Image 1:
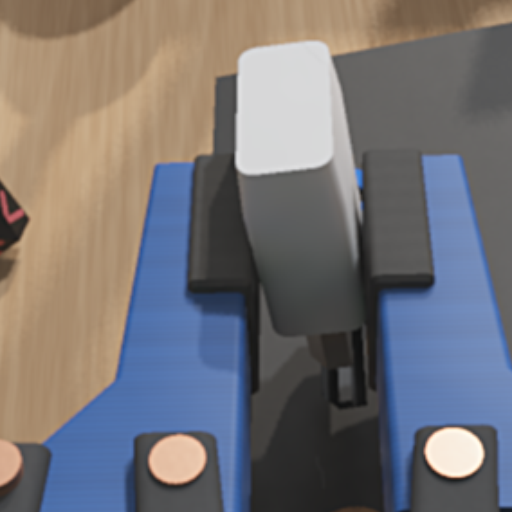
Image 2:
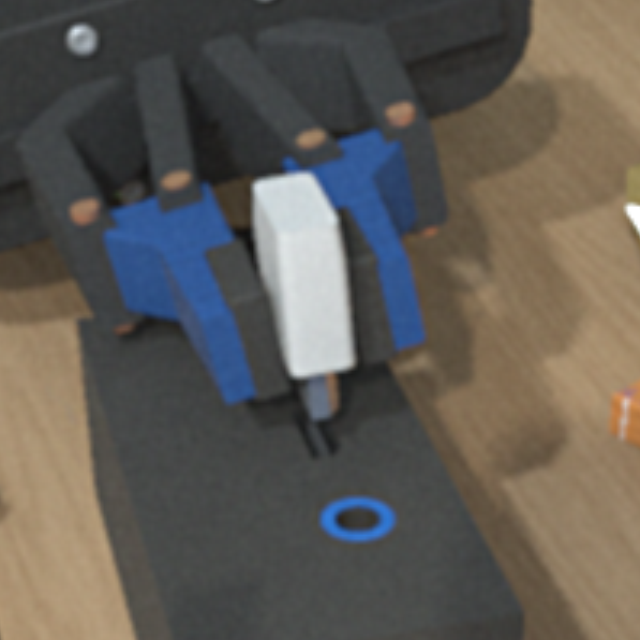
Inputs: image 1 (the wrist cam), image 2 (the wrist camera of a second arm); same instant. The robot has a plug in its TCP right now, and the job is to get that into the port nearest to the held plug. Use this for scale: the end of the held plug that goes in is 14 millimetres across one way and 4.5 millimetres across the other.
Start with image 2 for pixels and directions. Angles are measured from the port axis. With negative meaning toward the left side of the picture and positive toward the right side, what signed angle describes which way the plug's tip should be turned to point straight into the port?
-4°
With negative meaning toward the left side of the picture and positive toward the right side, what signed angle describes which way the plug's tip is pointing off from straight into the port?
+4°
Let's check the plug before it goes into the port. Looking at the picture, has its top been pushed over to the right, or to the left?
Left
